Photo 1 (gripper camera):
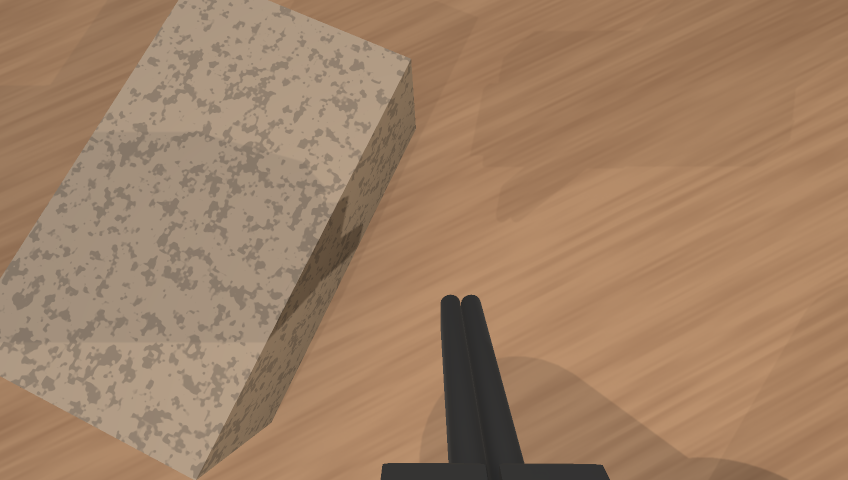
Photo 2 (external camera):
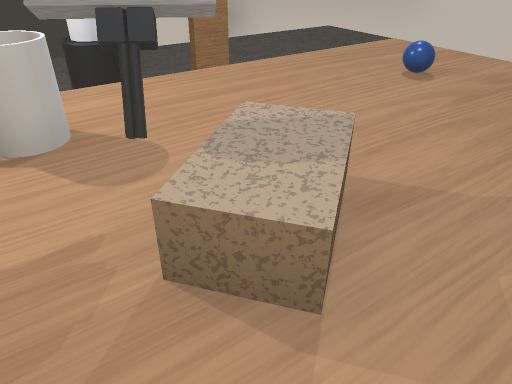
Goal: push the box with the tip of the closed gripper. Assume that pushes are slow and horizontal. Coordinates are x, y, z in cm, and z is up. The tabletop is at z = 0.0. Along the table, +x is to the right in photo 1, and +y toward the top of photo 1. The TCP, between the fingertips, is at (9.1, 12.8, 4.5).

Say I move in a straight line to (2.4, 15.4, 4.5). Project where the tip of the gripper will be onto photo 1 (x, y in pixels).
(251, 228)

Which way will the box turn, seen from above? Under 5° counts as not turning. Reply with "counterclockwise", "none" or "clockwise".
none

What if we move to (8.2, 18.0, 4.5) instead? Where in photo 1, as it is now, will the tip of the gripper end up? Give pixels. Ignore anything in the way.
(430, 152)

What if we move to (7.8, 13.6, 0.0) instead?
(422, 290)

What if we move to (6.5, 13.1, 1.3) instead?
(387, 300)
